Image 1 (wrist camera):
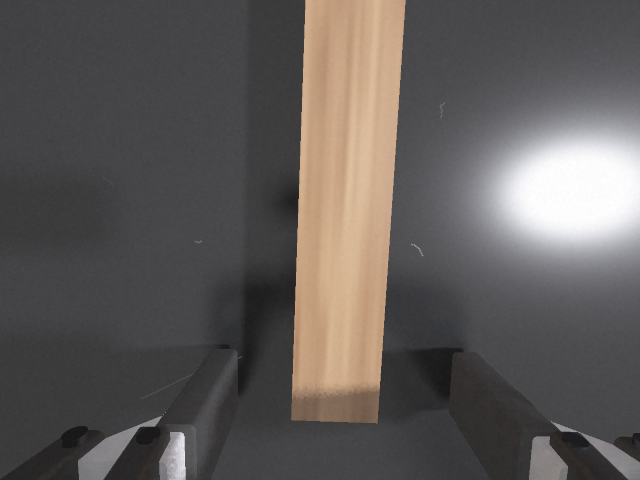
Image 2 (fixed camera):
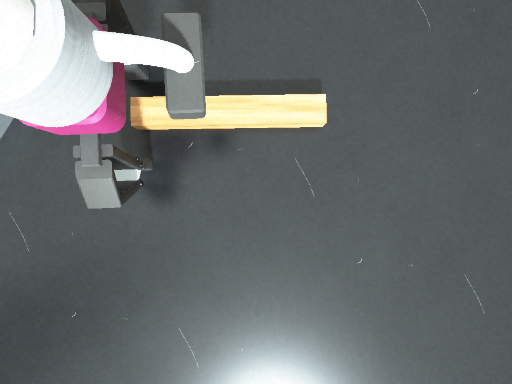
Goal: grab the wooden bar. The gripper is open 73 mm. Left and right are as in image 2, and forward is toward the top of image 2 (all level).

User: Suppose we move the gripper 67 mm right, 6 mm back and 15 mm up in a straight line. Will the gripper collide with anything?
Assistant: No
